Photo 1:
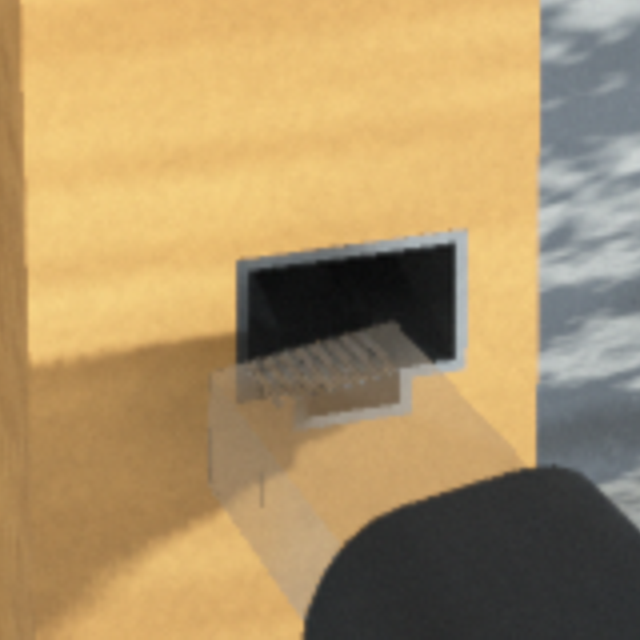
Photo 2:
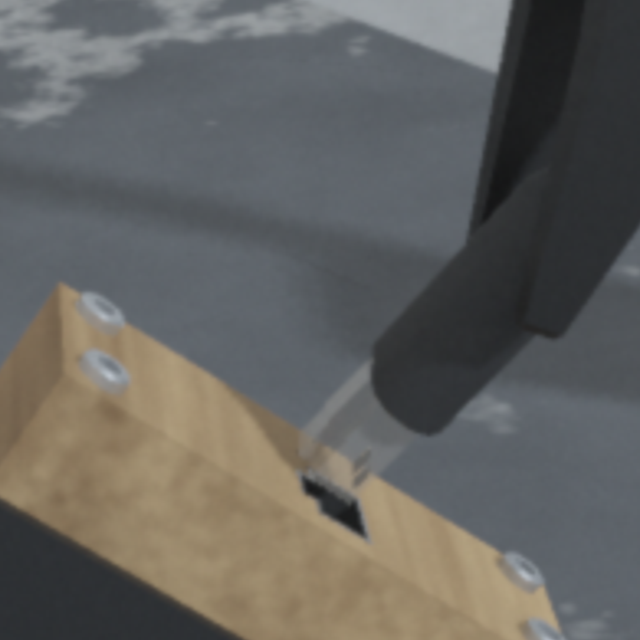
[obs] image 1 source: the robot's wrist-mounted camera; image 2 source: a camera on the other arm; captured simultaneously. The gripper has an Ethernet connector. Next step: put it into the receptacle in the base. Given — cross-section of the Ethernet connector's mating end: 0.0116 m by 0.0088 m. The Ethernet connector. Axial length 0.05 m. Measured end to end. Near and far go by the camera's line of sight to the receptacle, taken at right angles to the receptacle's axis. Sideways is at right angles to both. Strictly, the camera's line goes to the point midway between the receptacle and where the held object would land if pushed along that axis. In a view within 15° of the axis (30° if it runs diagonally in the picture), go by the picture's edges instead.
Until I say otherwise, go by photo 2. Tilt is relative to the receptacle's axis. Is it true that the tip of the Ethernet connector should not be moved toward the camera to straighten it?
No
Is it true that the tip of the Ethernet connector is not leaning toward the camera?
Yes
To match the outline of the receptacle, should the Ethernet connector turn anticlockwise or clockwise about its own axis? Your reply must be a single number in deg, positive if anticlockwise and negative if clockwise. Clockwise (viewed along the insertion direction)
1
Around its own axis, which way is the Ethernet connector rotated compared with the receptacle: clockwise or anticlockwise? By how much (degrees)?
Clockwise, 1°
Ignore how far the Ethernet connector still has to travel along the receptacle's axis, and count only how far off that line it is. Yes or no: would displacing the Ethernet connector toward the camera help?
Yes
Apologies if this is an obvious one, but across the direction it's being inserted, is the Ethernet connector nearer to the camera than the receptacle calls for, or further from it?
further
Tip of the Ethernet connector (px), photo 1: [300, 400]
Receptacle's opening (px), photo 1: [352, 315]
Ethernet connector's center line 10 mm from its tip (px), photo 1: [399, 521]
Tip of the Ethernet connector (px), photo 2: [330, 467]
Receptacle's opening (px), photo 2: [339, 505]
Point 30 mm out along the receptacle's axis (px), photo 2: [484, 321]
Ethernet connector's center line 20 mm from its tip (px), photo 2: [430, 362]
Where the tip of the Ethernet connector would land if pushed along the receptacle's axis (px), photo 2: [318, 481]
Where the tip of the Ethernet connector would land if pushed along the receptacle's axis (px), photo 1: [286, 369]
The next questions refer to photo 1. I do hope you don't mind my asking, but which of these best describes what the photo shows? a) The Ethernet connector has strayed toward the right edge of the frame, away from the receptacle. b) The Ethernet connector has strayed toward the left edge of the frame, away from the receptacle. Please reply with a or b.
b
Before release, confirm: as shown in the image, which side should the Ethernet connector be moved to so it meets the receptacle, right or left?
Right
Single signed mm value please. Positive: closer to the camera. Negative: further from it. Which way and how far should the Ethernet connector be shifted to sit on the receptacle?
1
